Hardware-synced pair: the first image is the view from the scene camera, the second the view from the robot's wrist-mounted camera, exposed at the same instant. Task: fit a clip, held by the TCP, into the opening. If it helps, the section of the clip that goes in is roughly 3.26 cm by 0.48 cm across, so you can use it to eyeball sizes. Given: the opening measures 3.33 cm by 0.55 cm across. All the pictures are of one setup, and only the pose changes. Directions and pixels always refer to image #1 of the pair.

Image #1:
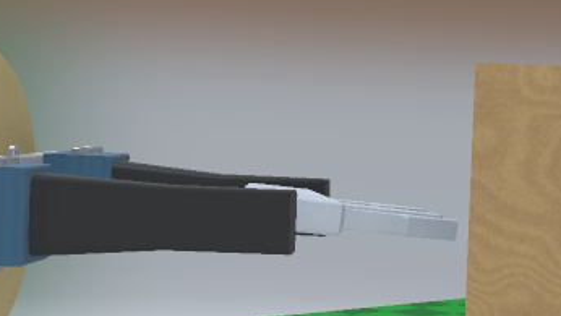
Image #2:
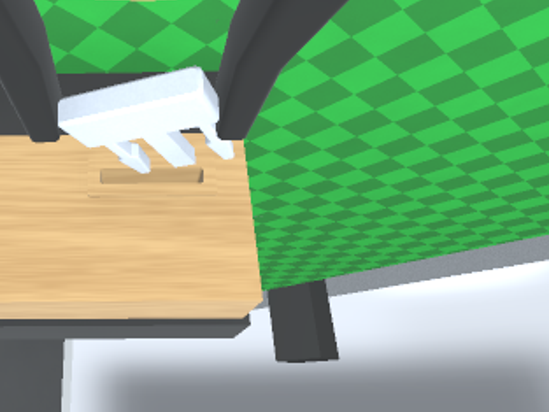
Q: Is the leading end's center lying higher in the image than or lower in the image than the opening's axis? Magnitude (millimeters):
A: higher, 0.9 mm
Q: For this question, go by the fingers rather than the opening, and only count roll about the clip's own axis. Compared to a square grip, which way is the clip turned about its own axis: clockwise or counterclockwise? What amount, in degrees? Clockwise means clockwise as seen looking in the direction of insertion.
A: counterclockwise, 1 degree
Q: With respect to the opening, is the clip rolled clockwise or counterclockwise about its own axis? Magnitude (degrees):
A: 0 degrees
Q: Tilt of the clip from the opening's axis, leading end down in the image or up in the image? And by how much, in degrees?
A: down, 4 degrees
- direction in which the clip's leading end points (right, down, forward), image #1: [0.90, 0.12, 0.41]
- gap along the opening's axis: 12.1 mm

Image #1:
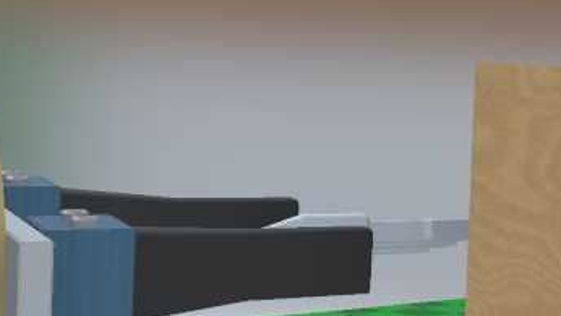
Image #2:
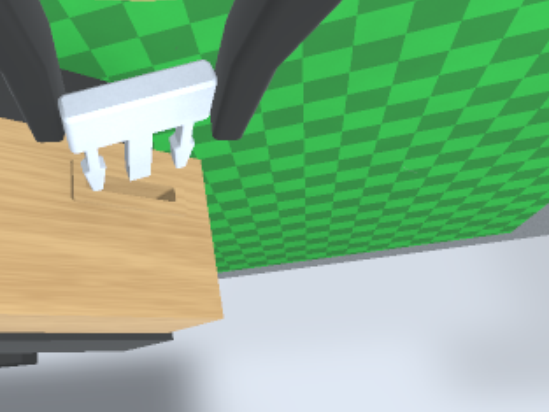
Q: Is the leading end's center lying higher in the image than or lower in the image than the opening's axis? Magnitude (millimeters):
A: lower, 1.9 mm
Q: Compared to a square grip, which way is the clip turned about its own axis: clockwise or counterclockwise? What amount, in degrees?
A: counterclockwise, 16 degrees
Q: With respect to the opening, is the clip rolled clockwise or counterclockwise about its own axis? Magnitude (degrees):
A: counterclockwise, 12 degrees
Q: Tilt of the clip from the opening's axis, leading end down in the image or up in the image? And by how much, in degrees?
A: up, 4 degrees
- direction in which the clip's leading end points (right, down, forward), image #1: [0.84, 0.01, 0.54]
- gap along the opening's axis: 7.9 mm
